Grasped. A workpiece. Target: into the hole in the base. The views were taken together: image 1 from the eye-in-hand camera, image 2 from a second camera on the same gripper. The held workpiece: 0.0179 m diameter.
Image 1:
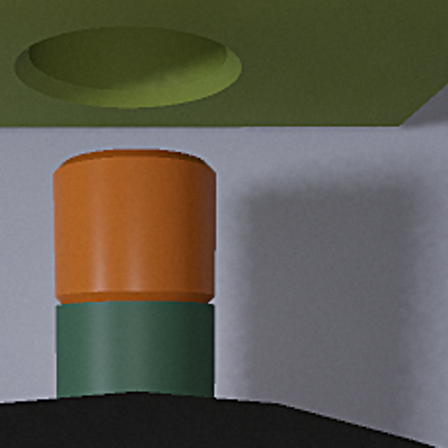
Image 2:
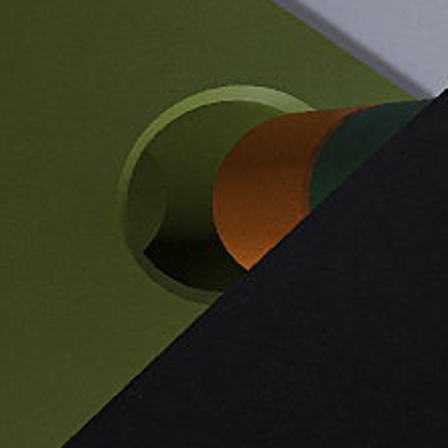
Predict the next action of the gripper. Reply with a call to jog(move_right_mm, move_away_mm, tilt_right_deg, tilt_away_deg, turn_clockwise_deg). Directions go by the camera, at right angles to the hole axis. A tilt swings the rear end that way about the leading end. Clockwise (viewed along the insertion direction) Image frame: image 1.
jog(-0.7, 0.9, 0, 0, 0)
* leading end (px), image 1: (134, 167)
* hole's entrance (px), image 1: (128, 72)
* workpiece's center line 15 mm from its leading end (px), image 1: (135, 307)
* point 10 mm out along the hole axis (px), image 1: (128, 168)
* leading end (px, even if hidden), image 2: (299, 197)
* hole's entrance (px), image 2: (249, 194)
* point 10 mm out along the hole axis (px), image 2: (308, 191)
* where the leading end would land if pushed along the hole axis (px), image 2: (239, 199)
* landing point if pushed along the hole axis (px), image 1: (134, 69)
